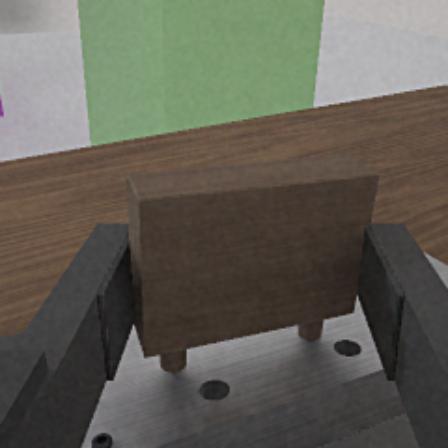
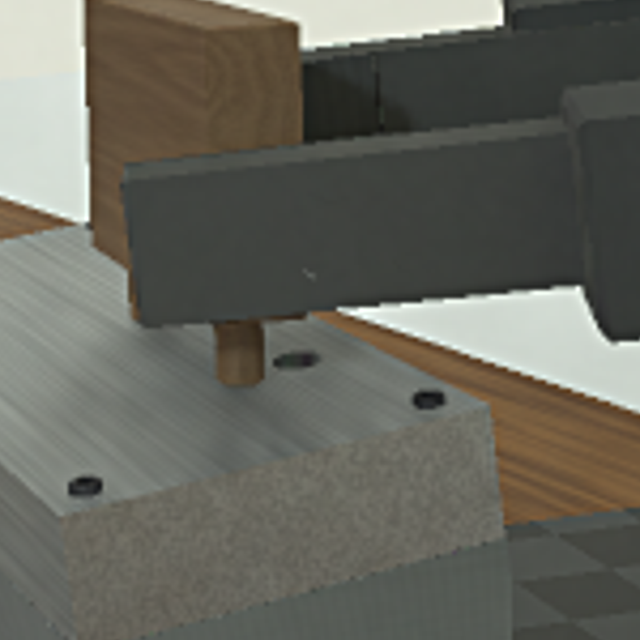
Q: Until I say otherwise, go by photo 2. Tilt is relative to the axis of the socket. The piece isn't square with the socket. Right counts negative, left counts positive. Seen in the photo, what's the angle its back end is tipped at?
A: -5.6°

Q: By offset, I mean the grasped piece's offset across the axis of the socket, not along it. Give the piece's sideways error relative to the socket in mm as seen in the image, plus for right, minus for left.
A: -7.0 mm

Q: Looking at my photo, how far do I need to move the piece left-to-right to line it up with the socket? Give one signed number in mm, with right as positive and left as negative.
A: +7.0 mm

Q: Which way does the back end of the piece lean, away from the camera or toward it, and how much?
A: Away from the camera, 3.1 degrees.

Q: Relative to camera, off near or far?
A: Near
